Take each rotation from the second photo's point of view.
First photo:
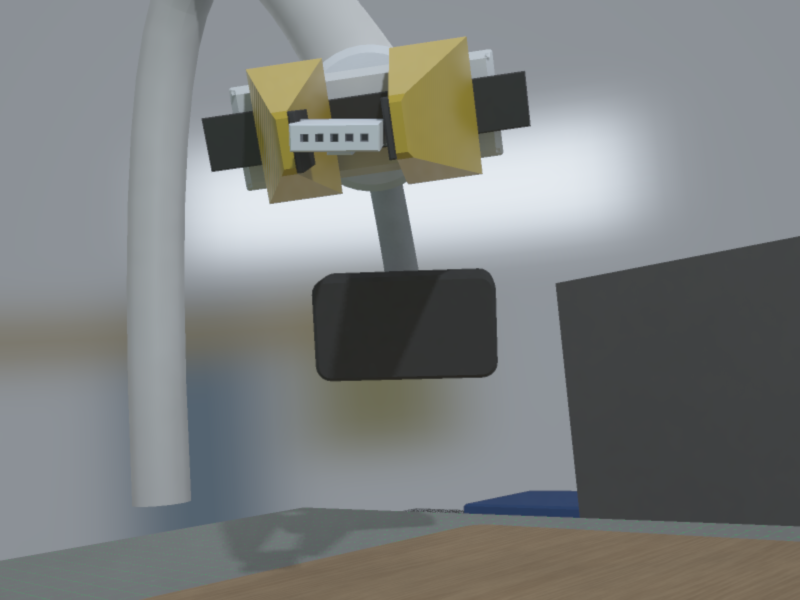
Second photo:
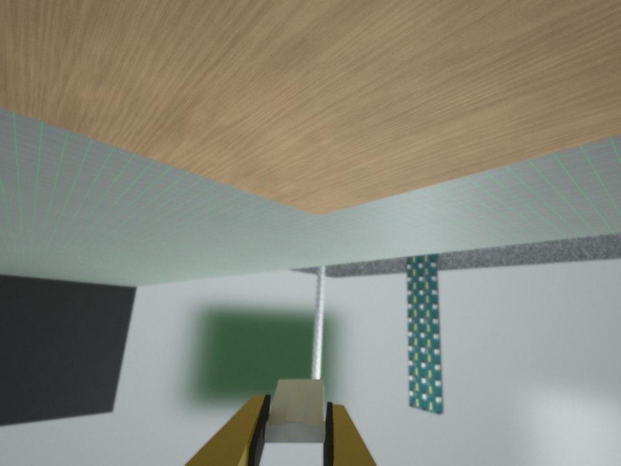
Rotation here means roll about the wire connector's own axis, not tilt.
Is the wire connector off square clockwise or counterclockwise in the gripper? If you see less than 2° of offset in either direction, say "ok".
counterclockwise
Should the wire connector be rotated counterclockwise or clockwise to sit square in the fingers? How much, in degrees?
clockwise, 8°
